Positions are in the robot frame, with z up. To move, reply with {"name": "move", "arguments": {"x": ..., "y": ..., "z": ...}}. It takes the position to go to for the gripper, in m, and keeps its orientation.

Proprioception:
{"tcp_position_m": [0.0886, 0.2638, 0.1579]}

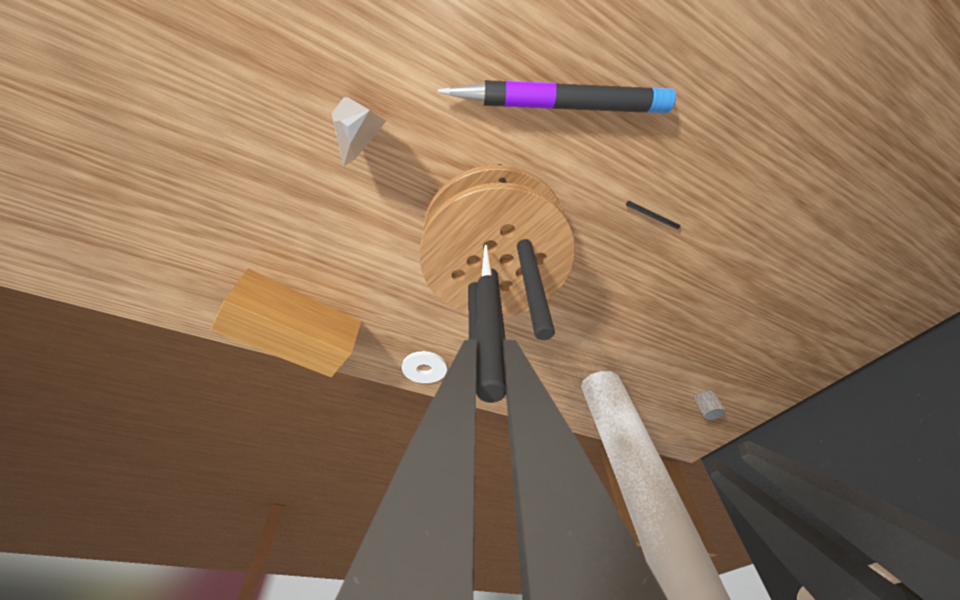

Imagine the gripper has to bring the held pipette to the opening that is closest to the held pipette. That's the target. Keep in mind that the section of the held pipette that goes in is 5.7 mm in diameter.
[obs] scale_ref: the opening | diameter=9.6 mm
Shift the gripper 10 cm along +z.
{"name": "move", "arguments": {"x": 0.0886, "y": 0.2638, "z": 0.2579}}

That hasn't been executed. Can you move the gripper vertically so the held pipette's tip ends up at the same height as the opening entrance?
{"name": "move", "arguments": {"x": 0.0886, "y": 0.2638, "z": 0.1543}}
